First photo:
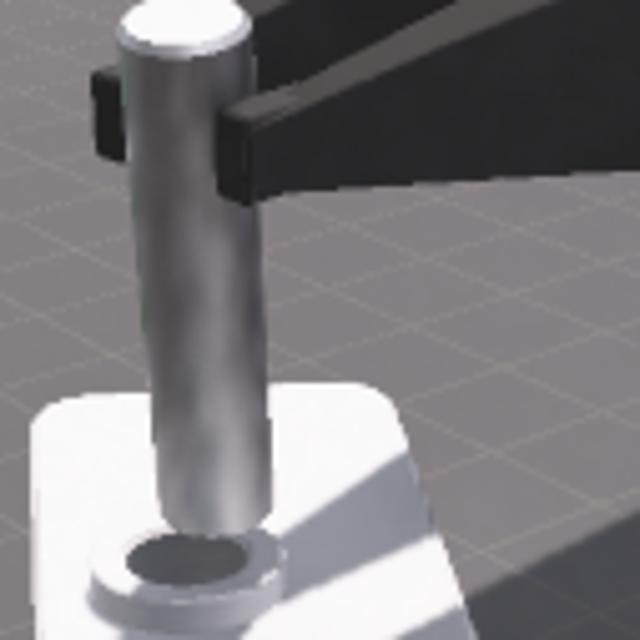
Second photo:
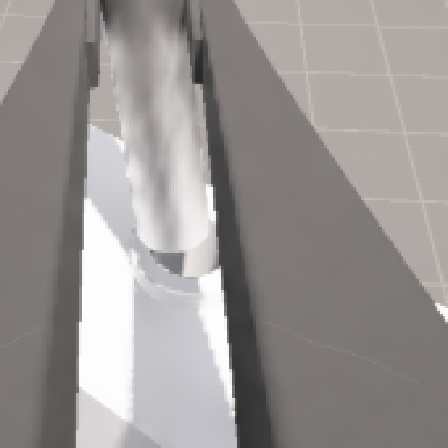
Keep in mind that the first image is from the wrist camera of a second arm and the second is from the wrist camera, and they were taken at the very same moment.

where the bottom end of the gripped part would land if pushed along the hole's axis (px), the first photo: [218, 556]
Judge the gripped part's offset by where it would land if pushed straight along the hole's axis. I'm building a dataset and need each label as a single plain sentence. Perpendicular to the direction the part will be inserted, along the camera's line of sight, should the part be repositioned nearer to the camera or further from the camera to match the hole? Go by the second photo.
It should be repositioned further from the camera.
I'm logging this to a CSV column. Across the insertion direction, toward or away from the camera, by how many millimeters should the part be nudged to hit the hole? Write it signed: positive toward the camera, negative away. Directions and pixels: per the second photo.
-2.5
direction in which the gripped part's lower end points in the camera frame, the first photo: [0.06, 0.76, 0.65]
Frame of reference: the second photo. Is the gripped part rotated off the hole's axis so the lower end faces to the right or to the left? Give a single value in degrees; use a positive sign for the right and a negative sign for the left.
6
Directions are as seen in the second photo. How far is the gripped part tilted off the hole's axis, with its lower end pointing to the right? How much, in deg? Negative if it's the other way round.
6
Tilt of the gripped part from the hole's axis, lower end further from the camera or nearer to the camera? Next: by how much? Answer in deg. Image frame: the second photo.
nearer, 7 degrees
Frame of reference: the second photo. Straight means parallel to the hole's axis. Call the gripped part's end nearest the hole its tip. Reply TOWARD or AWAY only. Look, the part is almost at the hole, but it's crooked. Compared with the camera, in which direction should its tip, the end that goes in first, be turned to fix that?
AWAY
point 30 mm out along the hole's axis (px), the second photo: [191, 131]
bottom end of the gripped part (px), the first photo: [216, 510]
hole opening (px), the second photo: [191, 242]
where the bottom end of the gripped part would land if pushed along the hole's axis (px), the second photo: [174, 252]
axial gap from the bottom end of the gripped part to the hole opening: 6.5 mm
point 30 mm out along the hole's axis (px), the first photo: [176, 330]
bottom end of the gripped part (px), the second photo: [174, 229]
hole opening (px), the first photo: [186, 553]
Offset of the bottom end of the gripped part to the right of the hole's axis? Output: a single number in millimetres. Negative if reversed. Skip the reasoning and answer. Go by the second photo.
-3.3
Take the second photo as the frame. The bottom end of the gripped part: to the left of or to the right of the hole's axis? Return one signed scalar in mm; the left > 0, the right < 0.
3.3
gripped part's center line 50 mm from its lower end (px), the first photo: [191, 138]
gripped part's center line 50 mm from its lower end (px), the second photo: [143, 6]
